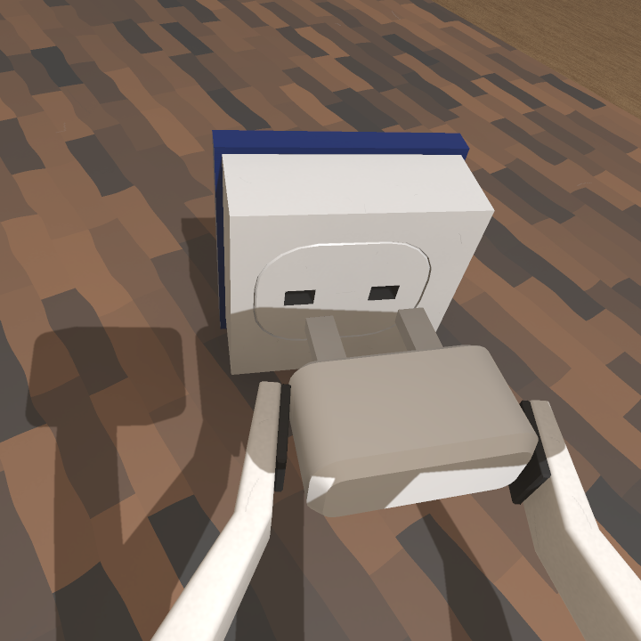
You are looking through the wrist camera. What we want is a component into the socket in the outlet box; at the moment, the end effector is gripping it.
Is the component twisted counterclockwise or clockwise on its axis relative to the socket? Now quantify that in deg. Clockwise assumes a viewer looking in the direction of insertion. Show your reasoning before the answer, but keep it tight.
Across its leading end, its midline runs from (304, 322) to (420, 312)
Matched to the socket, that would run from (304, 321) to (420, 312)
So it's rolled about 1° counterclockwise
Final answer: Counterclockwise, 1 degree
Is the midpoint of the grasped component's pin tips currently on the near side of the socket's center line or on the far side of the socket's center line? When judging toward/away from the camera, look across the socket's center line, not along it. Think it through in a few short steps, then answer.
Leading end at (364, 317), socket at (342, 295)
Gap along the axis ≈ 11.2 mm
Pushed straight in, it lands at (353, 282)
Its miss has a component of 9.5 px to the near side
Scale that way ≈ 2.57 px/mm
Offset = 9.5 / 2.57 = 3.7 mm
Final answer: Near side
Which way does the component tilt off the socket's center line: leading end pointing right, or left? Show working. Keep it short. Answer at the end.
Leading end at (364, 317)
30 mm back along its center line: (405, 425)
If it were straight, that would be at (399, 433)
The difference has a component of 7.3 px right
At about 5.11 px/mm, that's 7.3 / 5.11 = 1.4 mm
Its rear end leans asin(1.4 / 30) = 3° that way, so its leading end points left
Final answer: Left
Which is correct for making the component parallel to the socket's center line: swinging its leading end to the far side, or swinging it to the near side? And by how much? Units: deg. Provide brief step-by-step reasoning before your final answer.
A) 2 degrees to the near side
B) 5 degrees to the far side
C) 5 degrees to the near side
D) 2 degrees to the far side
If it were straight, the component would be seen about 54° from end-on
It's seen about 49° from end-on
Its rear end leans 54 - 49 = 5° to the near side, so its leading end points to the far side
Final answer: C
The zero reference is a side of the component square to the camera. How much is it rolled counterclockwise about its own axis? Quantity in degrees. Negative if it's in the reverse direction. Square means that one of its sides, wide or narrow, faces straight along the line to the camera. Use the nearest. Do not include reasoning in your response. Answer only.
-23
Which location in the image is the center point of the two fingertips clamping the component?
(400, 409)
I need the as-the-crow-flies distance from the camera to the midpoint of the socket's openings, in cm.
13.1 cm
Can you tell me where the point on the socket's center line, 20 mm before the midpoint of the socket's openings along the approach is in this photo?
(360, 360)
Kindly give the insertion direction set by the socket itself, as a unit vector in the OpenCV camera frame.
[-0.19, -0.77, 0.61]
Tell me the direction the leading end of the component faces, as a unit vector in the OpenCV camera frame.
[-0.21, -0.71, 0.68]
